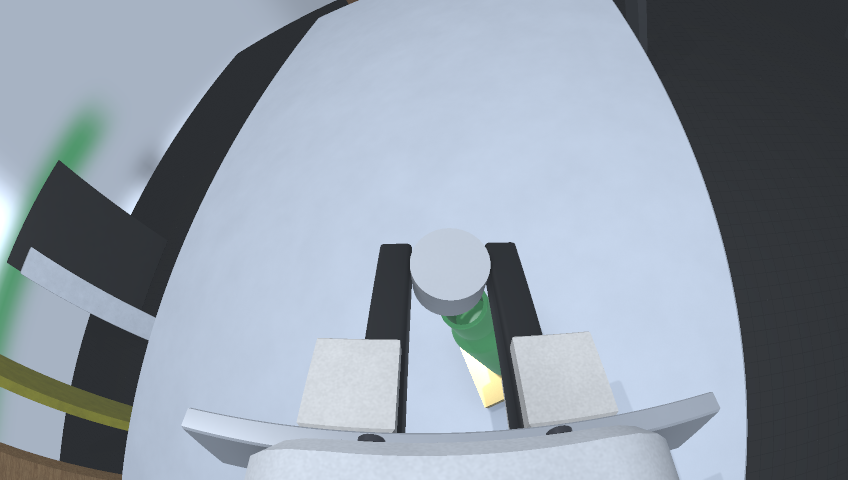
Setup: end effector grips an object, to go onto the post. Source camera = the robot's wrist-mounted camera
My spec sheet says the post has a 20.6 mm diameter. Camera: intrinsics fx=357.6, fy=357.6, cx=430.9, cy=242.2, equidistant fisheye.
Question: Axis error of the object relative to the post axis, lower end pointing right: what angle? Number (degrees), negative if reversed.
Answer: -21
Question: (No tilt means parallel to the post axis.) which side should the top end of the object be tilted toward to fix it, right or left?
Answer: left
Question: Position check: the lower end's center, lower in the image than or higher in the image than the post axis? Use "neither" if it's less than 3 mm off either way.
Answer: neither
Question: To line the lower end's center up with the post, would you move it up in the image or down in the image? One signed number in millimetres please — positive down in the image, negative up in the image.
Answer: 1.0
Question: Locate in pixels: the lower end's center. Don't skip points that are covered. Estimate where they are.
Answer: (448, 282)
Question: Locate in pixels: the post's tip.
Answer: (463, 305)
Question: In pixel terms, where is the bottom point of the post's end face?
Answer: (464, 328)
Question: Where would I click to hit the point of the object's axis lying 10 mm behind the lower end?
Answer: (449, 269)
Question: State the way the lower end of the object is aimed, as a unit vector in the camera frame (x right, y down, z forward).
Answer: [0.01, 0.50, 0.87]
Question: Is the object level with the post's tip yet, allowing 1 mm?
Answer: No
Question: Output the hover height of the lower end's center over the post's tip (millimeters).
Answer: 21.2
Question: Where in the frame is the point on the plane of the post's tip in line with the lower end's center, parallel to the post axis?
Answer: (465, 302)
